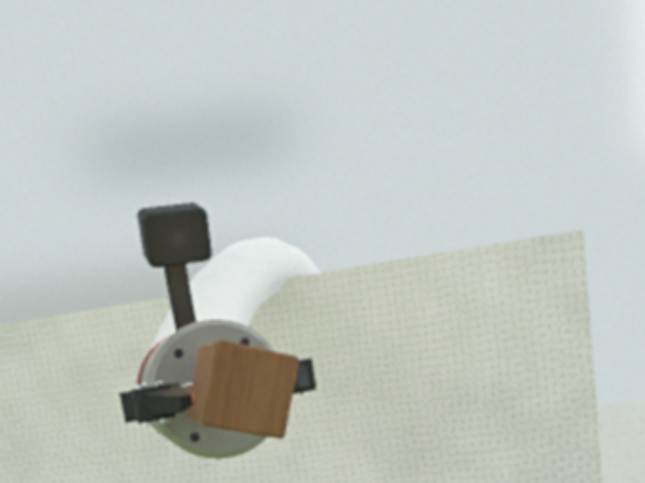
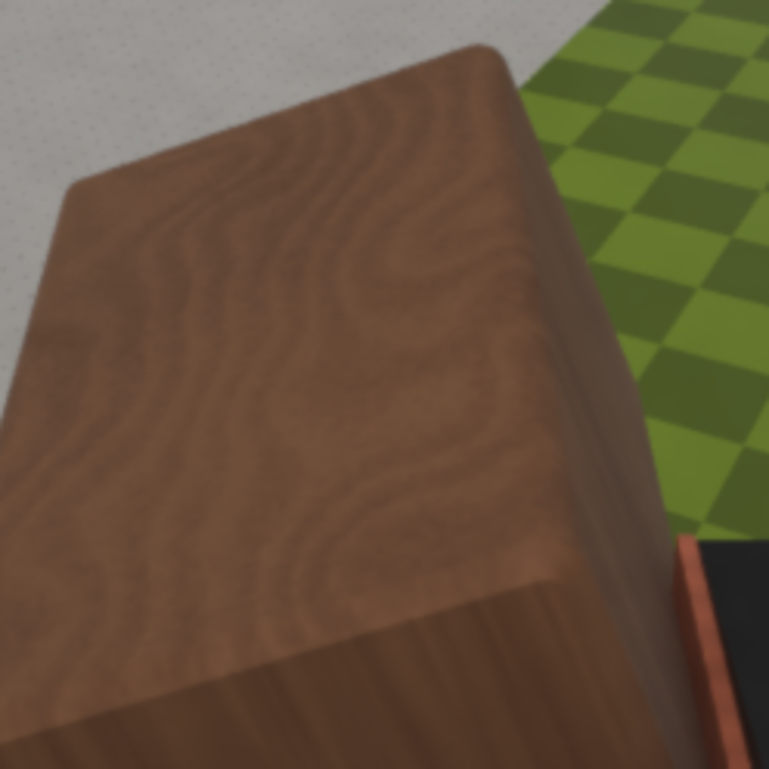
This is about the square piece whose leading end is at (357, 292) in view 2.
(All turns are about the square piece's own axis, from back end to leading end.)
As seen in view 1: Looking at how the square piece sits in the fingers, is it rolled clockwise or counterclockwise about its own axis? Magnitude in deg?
21 deg clockwise
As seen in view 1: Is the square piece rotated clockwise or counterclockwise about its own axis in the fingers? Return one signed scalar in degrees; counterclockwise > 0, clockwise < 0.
-21
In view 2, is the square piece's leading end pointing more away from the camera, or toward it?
away
